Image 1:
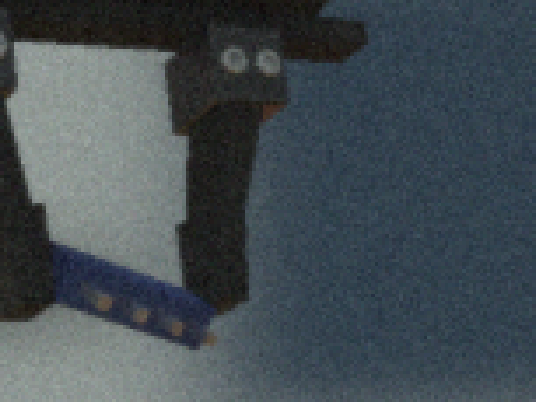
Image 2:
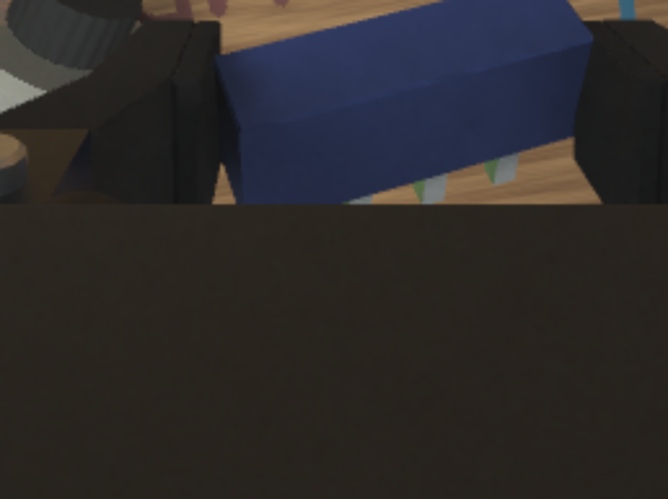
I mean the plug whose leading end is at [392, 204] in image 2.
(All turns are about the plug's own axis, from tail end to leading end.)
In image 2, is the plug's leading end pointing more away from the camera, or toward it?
Away
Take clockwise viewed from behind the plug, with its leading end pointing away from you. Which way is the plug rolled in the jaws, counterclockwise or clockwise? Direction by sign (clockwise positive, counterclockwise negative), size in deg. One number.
-19
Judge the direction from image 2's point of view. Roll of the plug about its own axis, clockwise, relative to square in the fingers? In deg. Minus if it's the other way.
-19
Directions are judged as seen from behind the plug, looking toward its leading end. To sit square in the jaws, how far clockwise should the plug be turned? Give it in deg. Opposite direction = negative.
19
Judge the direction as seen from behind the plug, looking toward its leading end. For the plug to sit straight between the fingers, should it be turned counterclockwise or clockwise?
Clockwise
